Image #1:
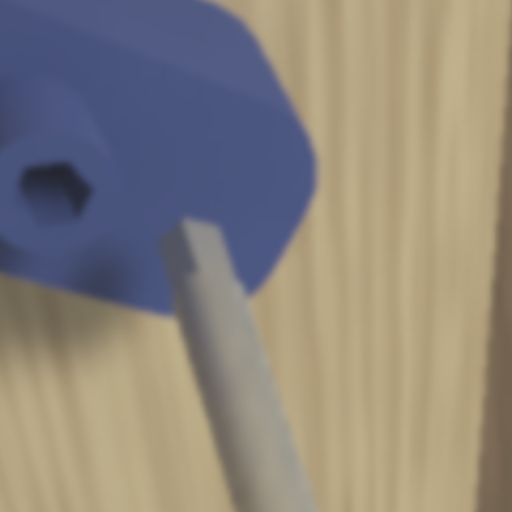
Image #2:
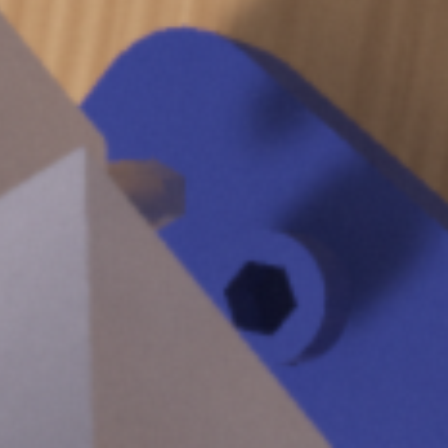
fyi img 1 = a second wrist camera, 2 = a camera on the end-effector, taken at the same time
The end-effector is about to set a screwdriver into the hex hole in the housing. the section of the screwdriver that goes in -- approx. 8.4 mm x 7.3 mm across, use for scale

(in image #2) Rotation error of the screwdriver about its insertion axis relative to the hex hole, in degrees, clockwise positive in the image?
+20.2
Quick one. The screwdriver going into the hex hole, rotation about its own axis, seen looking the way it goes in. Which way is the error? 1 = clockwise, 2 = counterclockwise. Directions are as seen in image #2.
1
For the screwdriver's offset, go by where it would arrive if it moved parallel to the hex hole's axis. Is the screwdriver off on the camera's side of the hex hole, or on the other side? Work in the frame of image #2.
the other side
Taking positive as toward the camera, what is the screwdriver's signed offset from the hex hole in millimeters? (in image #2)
-13.5 mm
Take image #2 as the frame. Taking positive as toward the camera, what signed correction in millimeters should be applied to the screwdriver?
+13.5 mm
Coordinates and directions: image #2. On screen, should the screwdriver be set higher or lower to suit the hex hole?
lower
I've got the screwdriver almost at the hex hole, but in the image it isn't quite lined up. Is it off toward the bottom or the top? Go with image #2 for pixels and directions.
top
